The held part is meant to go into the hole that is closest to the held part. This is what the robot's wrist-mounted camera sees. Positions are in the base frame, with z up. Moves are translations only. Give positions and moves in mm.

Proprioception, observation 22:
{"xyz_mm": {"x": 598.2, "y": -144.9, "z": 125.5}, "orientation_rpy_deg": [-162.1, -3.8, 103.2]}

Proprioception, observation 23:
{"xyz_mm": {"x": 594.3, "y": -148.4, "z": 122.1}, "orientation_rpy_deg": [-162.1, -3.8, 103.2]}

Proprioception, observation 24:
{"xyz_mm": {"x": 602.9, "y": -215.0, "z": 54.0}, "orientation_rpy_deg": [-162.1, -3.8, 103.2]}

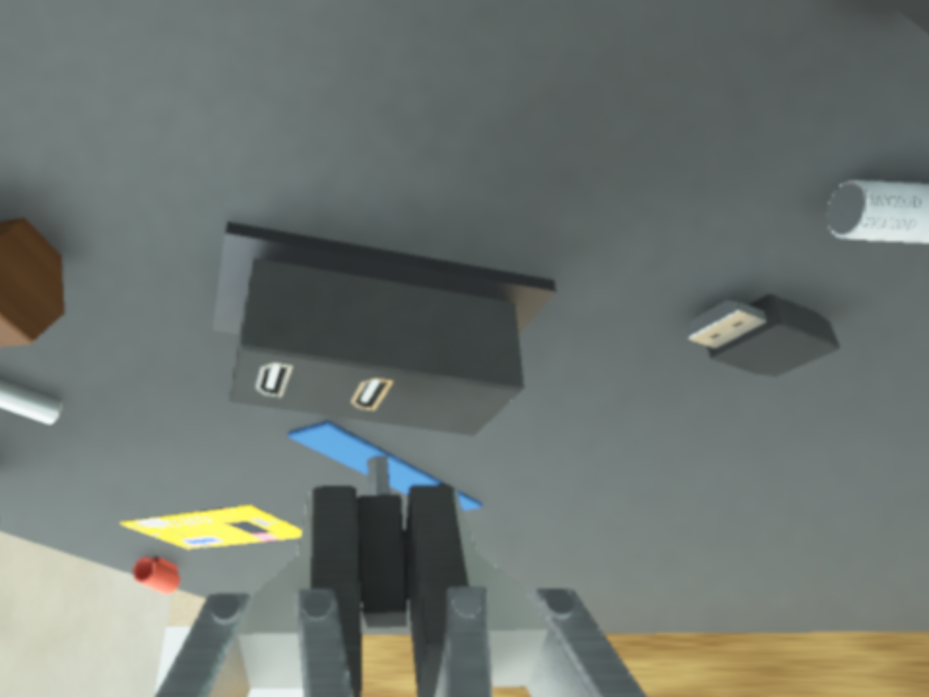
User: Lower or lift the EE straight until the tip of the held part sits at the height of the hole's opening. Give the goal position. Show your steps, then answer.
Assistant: Now at {"x": 602.9, "y": -215.0, "z": 54.0}
Move by {"x": 0.0, "y": 0.0, "z": -16.0}
x: 602.9 + 0.0 = 602.9
y: -215.0 + 0.0 = -215.0
z: 54.0 - 16.0 = 38.0
Answer: {"x": 602.9, "y": -215.0, "z": 38.0}
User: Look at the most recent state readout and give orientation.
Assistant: [-162.1, -3.8, 103.2]
